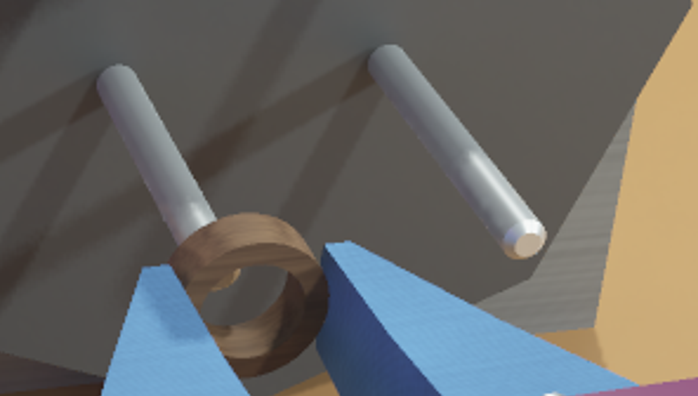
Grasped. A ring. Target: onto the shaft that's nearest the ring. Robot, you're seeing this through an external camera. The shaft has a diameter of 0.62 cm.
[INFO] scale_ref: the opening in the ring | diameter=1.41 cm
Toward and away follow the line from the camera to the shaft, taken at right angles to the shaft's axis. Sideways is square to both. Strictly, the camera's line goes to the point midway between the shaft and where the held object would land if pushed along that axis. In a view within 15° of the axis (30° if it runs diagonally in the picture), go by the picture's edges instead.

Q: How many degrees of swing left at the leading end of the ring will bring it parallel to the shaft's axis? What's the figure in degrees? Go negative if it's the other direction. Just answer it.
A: 0
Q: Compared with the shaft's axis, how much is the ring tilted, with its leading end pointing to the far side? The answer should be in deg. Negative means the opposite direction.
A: 0
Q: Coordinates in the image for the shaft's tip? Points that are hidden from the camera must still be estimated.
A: (220, 275)
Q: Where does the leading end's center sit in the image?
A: (235, 280)
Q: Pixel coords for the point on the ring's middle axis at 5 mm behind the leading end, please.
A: (246, 301)
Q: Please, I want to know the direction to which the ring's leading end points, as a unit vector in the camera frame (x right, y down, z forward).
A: [-0.25, -0.48, 0.84]
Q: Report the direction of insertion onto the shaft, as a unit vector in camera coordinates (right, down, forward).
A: [-0.25, -0.48, 0.84]
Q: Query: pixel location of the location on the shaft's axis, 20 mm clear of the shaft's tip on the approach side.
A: (268, 363)
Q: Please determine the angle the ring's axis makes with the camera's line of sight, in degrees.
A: 38
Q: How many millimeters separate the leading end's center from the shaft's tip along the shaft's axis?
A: 1.6 mm
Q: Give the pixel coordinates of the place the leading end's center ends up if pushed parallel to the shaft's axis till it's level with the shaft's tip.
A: (231, 273)
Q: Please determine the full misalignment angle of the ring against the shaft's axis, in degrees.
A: 0
